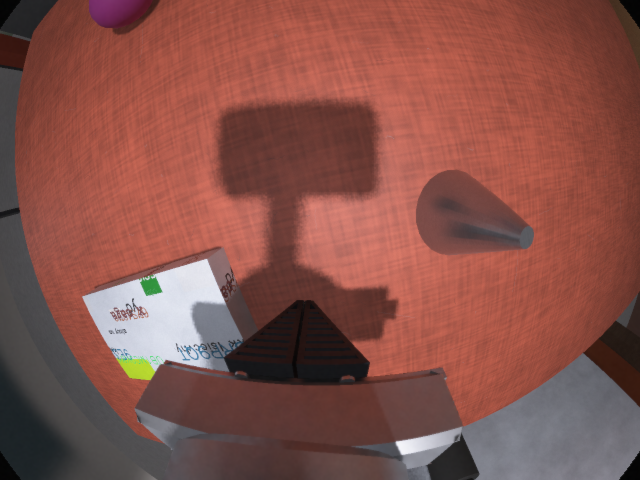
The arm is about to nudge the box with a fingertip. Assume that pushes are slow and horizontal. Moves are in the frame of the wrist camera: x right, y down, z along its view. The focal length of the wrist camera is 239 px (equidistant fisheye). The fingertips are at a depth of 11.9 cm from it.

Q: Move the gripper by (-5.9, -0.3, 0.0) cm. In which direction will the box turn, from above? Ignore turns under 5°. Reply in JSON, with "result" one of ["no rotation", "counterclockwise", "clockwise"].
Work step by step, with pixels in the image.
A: The push goes from (305, 307) to (200, 297).
In the image, it goes mostly left.
The center of mass is at (160, 329).
The push's line passes above the center of mass.
Pushing left, above the center of mass, turns it counterclockwise.
Answer: {"result": "counterclockwise"}
